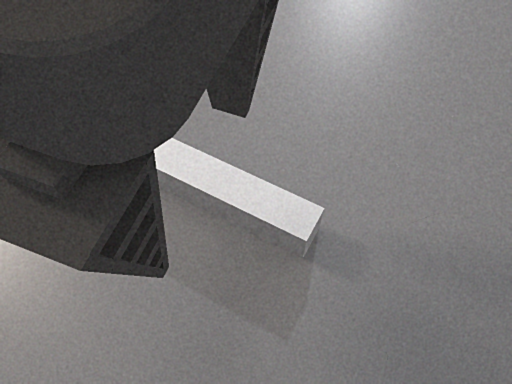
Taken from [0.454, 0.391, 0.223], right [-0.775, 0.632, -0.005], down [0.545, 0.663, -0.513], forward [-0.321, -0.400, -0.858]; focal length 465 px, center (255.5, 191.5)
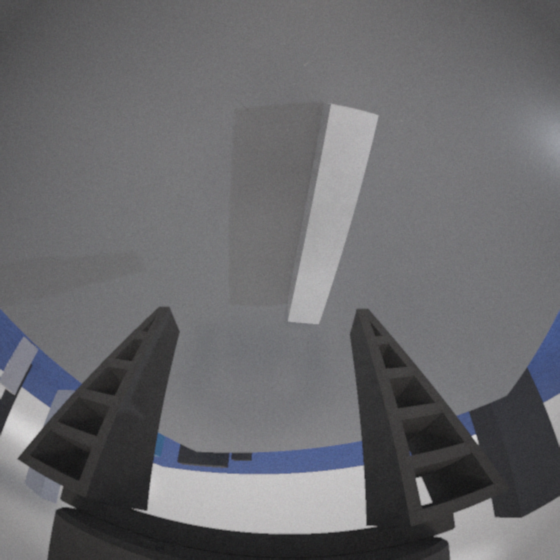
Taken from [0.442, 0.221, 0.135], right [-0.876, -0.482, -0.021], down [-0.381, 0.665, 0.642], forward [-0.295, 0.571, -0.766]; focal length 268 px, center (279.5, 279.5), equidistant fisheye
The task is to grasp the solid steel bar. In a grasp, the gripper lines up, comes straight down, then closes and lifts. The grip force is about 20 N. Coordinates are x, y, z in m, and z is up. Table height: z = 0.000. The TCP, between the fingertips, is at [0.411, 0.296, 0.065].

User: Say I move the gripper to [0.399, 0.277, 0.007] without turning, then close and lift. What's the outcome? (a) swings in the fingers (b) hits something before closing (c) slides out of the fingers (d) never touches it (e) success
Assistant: e

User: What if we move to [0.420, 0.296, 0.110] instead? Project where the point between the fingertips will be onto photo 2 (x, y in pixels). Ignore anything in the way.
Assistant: [221, 427]

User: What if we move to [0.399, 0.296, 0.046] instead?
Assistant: [286, 300]

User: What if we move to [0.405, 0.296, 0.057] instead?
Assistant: [274, 312]
